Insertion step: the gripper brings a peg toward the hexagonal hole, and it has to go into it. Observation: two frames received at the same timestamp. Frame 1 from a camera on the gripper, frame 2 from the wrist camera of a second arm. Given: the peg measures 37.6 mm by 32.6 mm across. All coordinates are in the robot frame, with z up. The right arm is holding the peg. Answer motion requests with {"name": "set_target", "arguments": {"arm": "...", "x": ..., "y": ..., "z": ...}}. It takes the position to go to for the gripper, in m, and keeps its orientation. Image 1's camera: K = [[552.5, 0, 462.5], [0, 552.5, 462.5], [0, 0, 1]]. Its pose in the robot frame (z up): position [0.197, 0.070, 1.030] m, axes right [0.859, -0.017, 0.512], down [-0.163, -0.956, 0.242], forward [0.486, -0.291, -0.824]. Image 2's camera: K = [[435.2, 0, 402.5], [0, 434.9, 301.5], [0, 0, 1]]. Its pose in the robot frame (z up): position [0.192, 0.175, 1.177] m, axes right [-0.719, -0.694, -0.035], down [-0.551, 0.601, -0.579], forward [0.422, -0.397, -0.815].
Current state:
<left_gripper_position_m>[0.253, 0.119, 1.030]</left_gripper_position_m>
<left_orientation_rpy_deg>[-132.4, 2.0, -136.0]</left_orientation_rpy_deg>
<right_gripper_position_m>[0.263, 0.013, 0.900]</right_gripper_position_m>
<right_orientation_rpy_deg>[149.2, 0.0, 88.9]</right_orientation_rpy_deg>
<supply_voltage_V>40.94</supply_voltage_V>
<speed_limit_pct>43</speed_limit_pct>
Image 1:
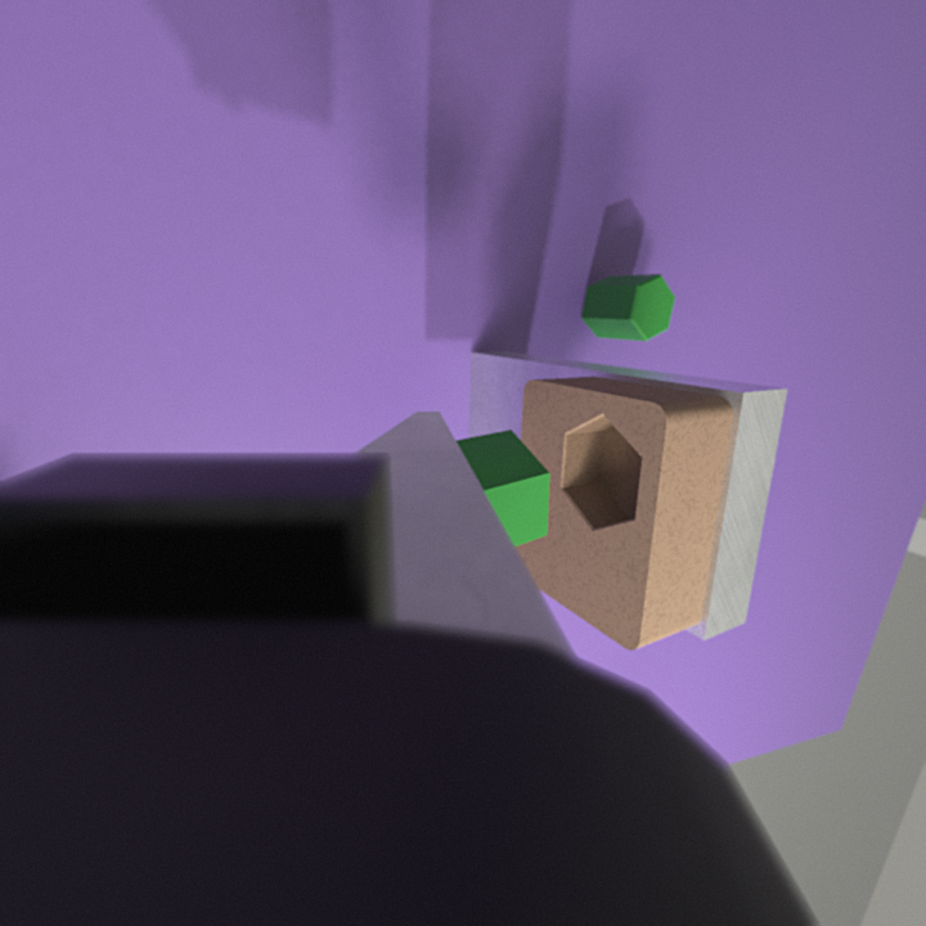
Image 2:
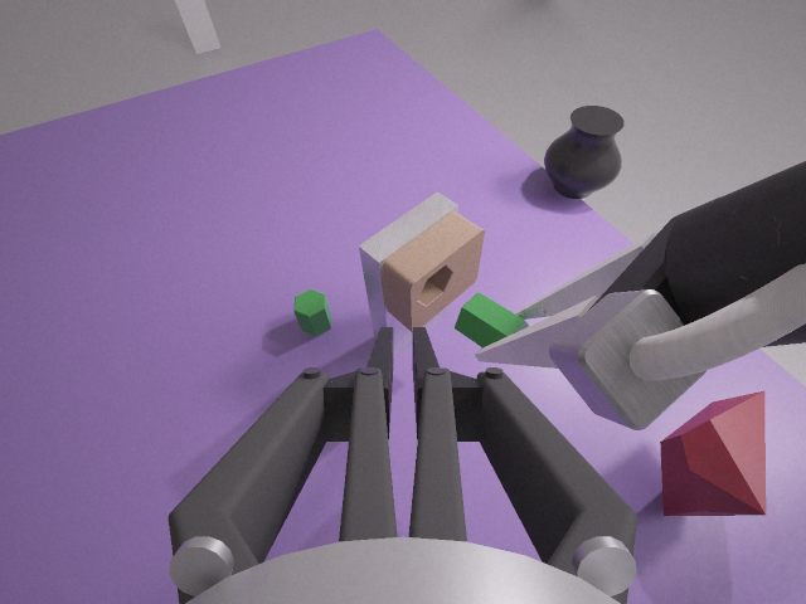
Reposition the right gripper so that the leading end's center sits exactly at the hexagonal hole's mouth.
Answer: {"name": "set_target", "arguments": {"arm": "right", "x": 0.299, "y": 0.011, "z": 0.900}}
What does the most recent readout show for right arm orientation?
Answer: [149.2, 0.0, 88.9]
